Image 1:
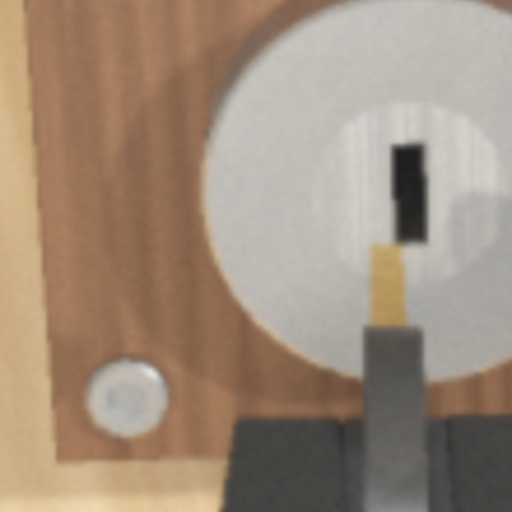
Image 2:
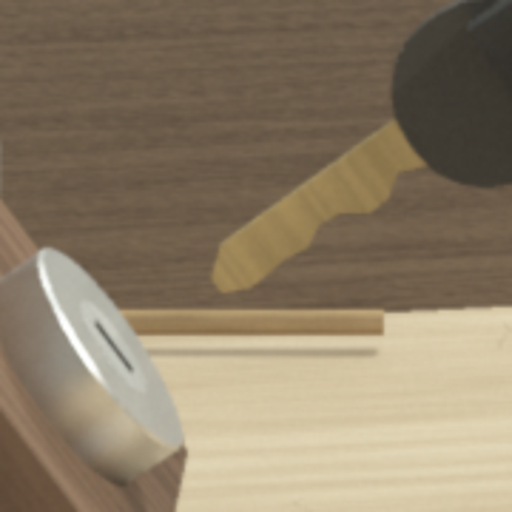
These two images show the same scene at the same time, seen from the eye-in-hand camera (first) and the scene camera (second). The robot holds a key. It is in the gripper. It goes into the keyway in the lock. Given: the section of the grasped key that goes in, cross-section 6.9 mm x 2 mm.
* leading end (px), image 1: (386,280)
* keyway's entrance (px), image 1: (409,194)
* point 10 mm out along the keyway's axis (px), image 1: (413,247)
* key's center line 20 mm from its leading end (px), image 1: (390,402)
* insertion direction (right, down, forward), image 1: [0.01, -0.32, 0.95]
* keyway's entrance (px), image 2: (113,347)
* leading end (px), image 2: (217,284)
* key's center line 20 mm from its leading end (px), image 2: (359,182)
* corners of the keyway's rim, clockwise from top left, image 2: (96,319), (133,369), (131,374), (94,324)
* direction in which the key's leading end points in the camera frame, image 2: [-0.79, 0.56, 0.23]
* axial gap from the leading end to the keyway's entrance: 0.015 m
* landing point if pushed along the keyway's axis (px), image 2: (114,354)
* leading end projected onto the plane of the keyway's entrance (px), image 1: (382,201)
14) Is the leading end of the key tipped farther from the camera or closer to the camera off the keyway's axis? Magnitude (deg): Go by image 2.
1° farther
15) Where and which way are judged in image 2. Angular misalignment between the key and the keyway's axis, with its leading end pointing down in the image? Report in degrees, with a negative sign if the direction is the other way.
1
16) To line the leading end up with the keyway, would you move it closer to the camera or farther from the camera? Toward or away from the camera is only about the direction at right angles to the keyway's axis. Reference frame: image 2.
farther
